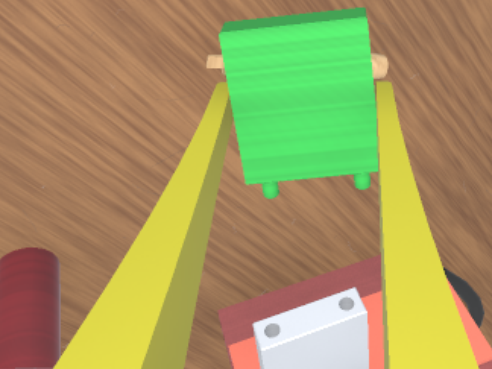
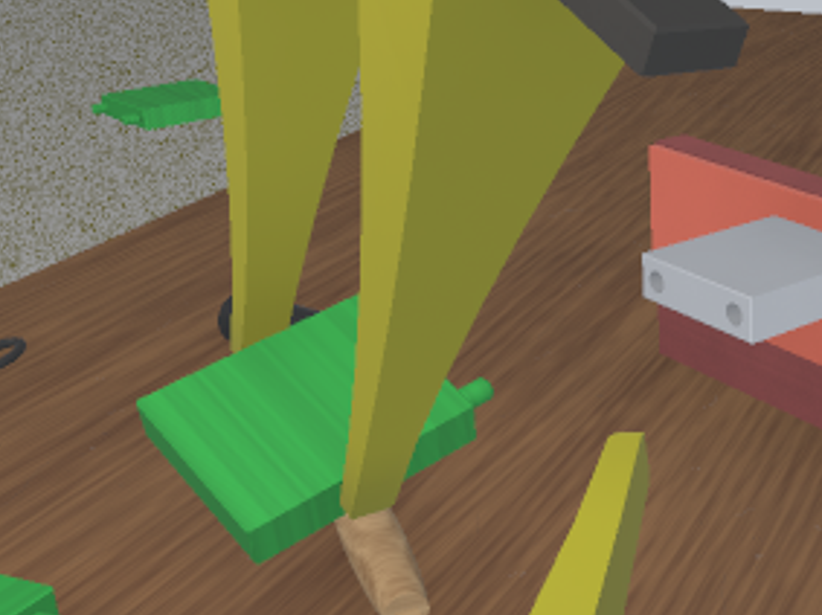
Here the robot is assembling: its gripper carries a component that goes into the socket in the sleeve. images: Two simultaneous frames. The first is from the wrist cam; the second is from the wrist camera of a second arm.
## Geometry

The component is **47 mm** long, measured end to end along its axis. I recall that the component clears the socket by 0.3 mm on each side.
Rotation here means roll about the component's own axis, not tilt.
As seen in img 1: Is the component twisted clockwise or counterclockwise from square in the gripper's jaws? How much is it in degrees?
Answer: 2 deg counterclockwise
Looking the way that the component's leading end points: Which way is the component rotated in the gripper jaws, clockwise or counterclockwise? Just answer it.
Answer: counterclockwise
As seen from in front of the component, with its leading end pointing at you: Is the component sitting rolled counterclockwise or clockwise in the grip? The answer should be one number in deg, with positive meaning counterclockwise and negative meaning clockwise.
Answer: -2
